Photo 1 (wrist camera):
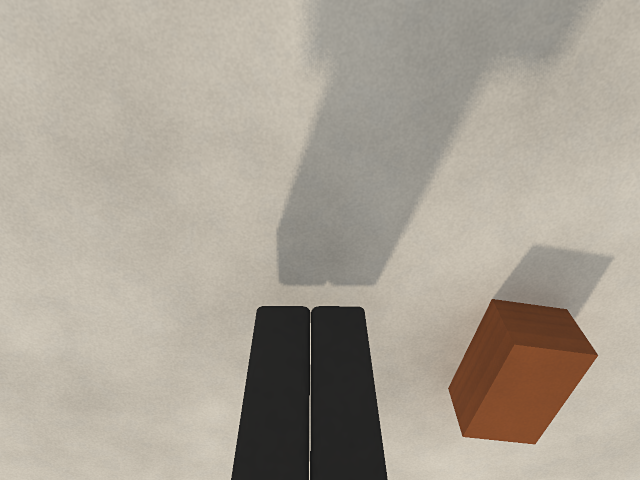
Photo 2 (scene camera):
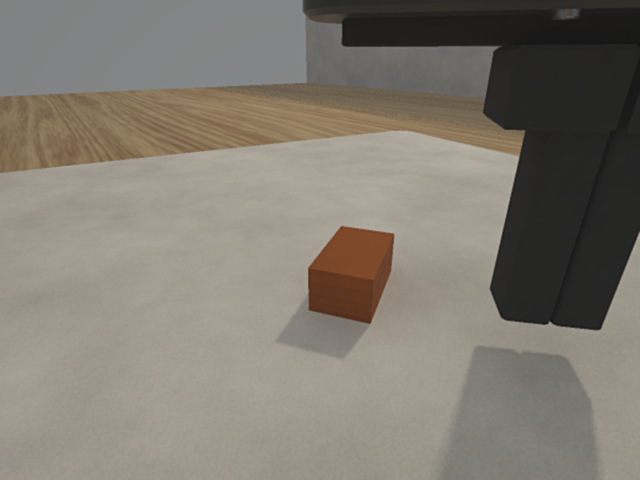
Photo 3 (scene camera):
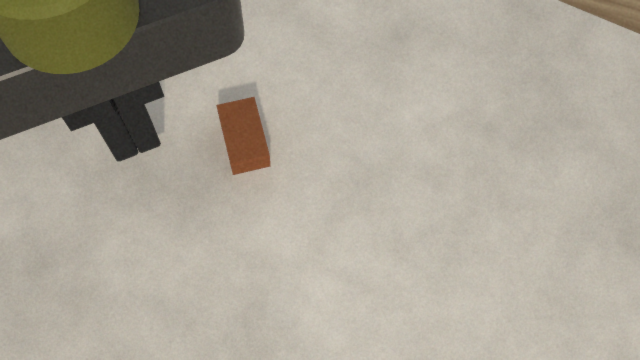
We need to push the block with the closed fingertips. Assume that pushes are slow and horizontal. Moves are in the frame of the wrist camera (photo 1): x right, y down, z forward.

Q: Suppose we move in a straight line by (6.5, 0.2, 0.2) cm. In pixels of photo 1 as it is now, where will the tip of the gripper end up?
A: (558, 339)

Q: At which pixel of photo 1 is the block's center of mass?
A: (514, 373)

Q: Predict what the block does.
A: It slides, and turns clockwise by about 55° (seen from above).

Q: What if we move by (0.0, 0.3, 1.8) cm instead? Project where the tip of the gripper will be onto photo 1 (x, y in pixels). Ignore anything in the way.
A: (311, 332)

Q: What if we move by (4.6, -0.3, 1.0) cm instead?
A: (476, 316)
